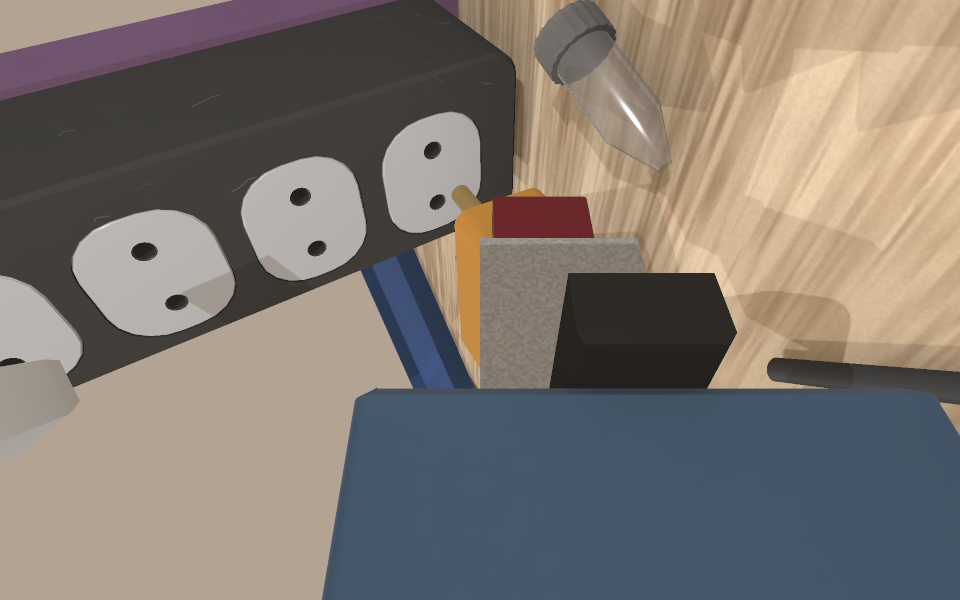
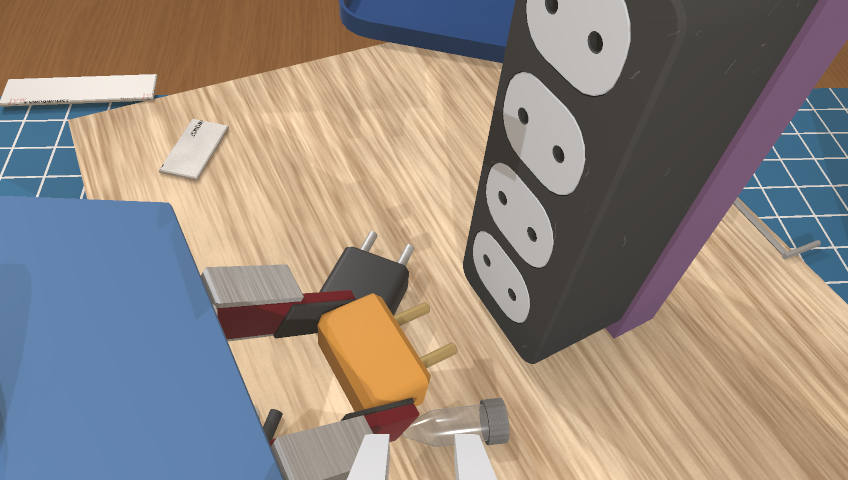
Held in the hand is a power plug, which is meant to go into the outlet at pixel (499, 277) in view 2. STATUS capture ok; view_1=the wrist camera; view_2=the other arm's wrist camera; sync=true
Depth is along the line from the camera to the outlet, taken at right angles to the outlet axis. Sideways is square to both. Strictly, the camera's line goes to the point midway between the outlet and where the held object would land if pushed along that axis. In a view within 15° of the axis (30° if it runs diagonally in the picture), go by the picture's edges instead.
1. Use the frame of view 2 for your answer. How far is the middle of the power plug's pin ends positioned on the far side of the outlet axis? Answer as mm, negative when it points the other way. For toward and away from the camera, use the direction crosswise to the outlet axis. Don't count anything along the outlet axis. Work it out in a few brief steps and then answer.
View 2: tip at (441, 326), outlet at (499, 277)
View 1: tip at (460, 224), outlet at (435, 177)
Let g be the gap along the axis, d the offset away from view 2's camera, and s the offset downward in view 2
s ≈ 8.2 mm
In view 2 it looks 26.9 mm out along the axis: 0.91 g + 0.42 d - 0.01 s = 26.9
In view 1 it looks -3.0 mm across the axis (right is positive): 0.58 d + 0.81 s = -3.0
Solving: g = 37.3 mm, d = -16.6 mm
Answer: -16.6

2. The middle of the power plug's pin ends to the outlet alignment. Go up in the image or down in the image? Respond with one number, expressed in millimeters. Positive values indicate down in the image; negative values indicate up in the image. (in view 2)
-8.2

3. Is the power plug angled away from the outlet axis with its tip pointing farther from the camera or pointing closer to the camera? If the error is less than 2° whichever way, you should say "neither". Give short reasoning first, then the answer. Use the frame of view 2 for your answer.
Tip at (441, 326)
30 mm back along its center line: (368, 360)
If it were straight, that would be at (367, 360)
The difference has a component of 1.1 px closer to the camera
At about 0.56 px/mm, that's 1.1 / 0.56 = 2.0 mm
Its back end leans asin(2.0 / 30) = 4° that way, so its tip points farther from the camera
Answer: farther
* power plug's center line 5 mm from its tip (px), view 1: (470, 236)
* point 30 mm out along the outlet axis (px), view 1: (486, 234)
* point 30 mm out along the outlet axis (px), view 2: (436, 305)
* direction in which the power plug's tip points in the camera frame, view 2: [0.85, -0.34, 0.40]
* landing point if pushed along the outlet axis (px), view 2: (524, 288)
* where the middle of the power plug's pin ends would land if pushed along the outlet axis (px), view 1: (394, 148)
